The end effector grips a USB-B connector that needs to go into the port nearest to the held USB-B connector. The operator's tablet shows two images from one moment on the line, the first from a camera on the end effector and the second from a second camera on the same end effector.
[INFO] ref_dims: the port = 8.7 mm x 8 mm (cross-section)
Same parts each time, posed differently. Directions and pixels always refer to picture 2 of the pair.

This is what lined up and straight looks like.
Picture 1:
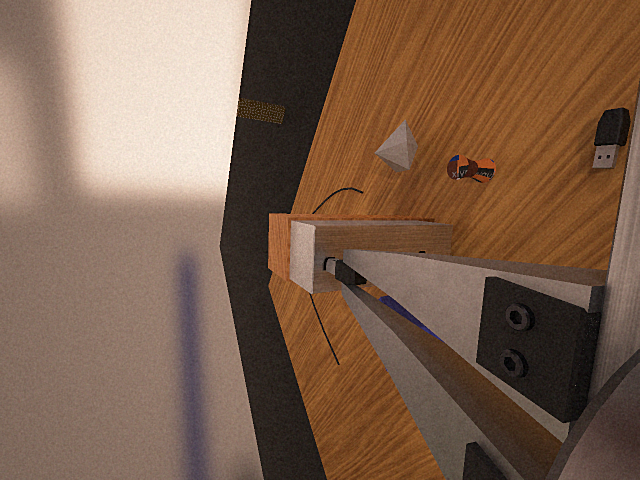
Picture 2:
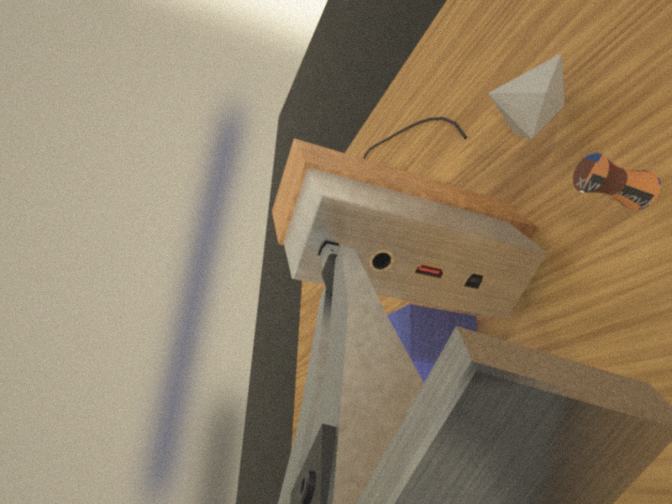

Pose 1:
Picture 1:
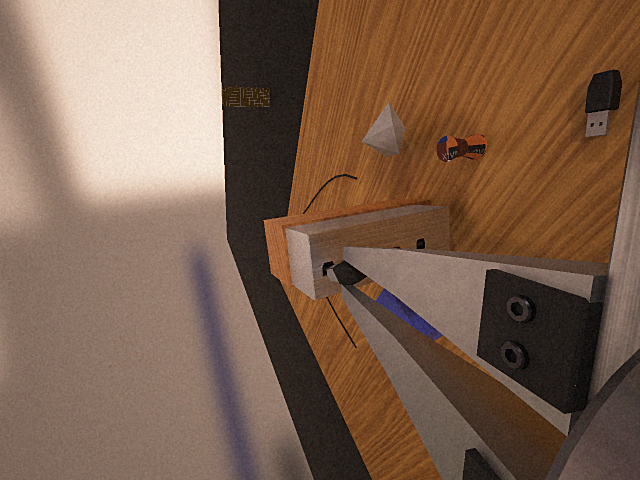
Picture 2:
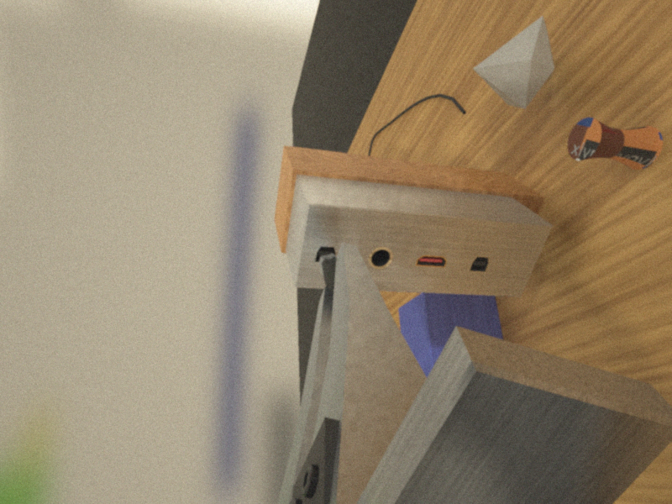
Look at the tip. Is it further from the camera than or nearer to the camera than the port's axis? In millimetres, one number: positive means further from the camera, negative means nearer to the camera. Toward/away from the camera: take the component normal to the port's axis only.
+2.0

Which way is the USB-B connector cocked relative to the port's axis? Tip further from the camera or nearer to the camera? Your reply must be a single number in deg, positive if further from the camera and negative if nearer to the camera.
+13
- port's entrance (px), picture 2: [326, 254]
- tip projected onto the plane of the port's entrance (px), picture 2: [326, 258]
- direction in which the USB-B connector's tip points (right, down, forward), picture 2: [-0.24, -0.25, 0.94]

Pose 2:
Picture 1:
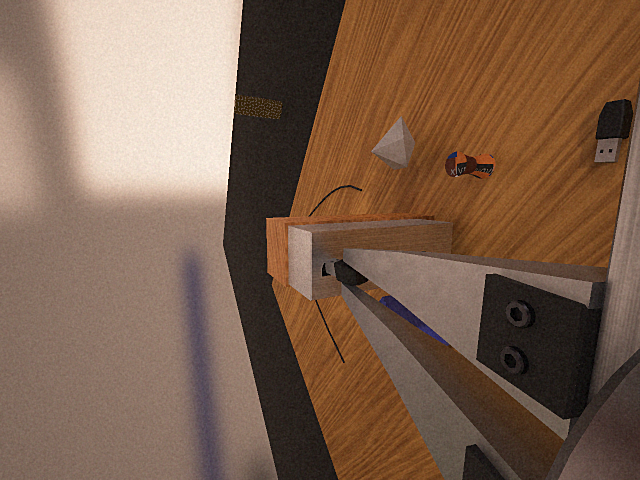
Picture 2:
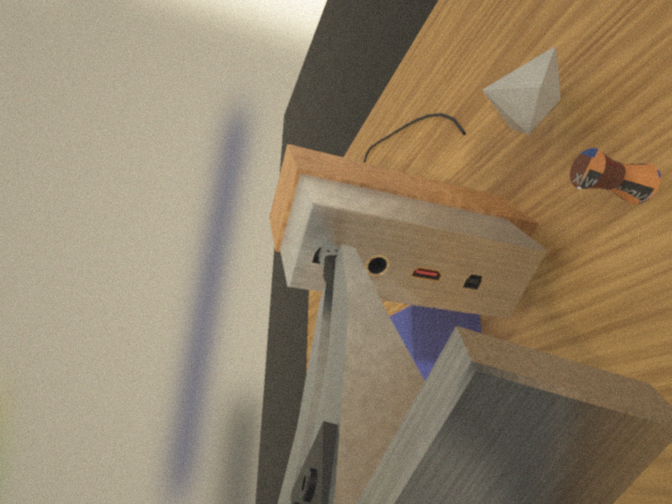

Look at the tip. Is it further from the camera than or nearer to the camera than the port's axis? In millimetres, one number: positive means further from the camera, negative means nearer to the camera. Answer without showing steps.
-1.4

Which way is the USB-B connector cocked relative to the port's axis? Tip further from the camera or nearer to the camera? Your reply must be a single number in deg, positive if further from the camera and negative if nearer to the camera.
-1
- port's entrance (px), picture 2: [323, 256]
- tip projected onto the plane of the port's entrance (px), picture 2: [328, 251]
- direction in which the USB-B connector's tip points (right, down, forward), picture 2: [-0.25, -0.48, 0.84]
